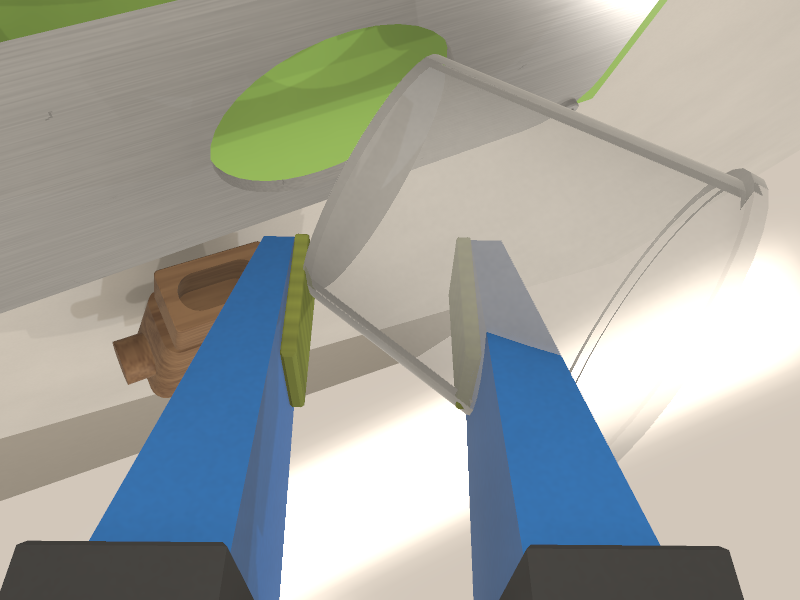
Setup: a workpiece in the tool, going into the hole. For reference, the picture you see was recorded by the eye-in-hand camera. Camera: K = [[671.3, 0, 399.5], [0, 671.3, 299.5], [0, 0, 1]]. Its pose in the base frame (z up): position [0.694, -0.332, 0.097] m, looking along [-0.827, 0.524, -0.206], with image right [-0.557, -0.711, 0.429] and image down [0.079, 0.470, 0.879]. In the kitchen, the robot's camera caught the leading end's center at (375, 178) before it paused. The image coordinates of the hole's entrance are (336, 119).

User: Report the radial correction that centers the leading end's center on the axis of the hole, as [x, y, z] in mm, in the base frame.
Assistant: [-2.4, 2.9, 0.0]
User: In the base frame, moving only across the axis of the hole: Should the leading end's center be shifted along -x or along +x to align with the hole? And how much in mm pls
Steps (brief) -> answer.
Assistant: Move right ≈ -1.3 mm, along [-0.50, -0.87, 0.00]
Move to the far side ≈ 3.5 mm, along [-0.87, 0.50, 0.00]
x: -1.3 × -0.5 + 3.5 × -0.87 = -2.4 mm
=> -x, 2.4 mm
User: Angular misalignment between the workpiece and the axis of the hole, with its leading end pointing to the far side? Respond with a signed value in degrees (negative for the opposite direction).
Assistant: -8
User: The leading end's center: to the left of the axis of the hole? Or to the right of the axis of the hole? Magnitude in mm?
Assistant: Right, 1.3 mm
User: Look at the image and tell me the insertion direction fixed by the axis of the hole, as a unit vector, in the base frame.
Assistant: [0.00, 0.00, -1.00]
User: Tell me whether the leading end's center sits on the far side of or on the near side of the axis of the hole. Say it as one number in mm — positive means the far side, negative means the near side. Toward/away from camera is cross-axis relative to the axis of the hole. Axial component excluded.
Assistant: -3.5
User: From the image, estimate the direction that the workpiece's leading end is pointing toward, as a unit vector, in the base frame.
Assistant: [0.37, 0.41, -0.83]
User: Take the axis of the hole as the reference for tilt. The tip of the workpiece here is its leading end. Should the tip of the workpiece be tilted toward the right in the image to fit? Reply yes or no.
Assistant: yes
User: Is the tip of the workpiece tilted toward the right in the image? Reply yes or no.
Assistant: no
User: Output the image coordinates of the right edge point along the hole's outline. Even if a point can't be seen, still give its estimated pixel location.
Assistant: (453, 59)
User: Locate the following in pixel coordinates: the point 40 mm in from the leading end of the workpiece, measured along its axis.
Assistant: (600, 310)
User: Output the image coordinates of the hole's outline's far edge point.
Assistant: (360, 166)
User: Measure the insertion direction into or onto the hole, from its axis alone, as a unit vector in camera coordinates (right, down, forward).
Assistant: [-0.43, -0.88, 0.21]
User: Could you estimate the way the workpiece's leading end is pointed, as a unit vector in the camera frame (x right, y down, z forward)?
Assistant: [-0.86, -0.51, 0.08]
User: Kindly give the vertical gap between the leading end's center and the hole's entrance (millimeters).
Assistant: 13.8 mm
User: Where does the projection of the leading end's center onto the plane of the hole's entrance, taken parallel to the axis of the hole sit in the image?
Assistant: (339, 106)
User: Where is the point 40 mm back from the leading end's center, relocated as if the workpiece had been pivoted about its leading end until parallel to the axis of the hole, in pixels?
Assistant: (492, 412)
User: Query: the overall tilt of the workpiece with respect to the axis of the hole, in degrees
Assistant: 33°
